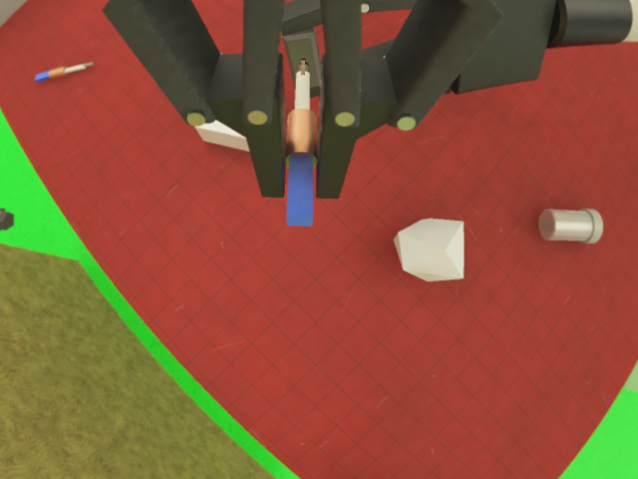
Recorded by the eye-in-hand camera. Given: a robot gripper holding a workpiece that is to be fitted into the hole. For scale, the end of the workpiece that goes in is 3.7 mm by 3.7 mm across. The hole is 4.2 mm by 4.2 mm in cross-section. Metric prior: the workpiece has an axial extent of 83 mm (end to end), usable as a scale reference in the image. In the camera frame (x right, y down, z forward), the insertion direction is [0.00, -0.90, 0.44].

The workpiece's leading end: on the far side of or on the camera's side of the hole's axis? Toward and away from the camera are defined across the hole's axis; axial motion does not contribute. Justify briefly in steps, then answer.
Tip at (303, 63), hole at (303, 62)
Gap along the axis ≈ 10.4 mm
Pushed straight in, it lands at (302, 51)
Its miss has a component of 10.4 px towards the camera
Scale that way ≈ 1.73 px/mm
Offset = 10.4 / 1.73 = 6.0 mm
=> Camera's side
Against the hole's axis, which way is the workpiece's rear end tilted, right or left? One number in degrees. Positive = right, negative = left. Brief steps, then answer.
Tip at (303, 63)
50 mm back along its center line: (301, 142)
If it were straight, that would be at (304, 139)
The difference has a component of 3.3 px left
At about 2.86 px/mm, that's 3.3 / 2.86 = 1.2 mm
Its rear end leans asin(1.2 / 50) = 1° that way, so its tip points right
=> -1
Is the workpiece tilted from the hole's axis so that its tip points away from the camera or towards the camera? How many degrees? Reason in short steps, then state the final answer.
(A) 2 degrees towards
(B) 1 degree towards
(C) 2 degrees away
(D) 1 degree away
If it were straight, the workpiece would be seen about 32° from end-on
It's seen about 34° from end-on
Its rear end leans 34 - 32 = 2° away from the camera, so its tip points towards the camera
=> A
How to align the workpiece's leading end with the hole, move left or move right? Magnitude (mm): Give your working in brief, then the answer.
Tip at (303, 63), hole at (303, 62)
Gap along the axis ≈ 10.4 mm
Pushed straight in, it lands at (302, 51)
Its miss has a component of 0.5 px left
Scale that way ≈ 2.14 px/mm
Offset = 0.5 / 2.14 = 0.2 mm
=> Right, 0.2 mm
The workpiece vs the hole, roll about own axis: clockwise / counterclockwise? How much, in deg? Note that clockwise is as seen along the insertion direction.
Unclear from this view: probably between 29 degrees clockwise and 9 degrees counterclockwise. I'd look again from closer, or from another side.
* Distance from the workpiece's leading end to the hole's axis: 6.0 mm
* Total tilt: 2 degrees
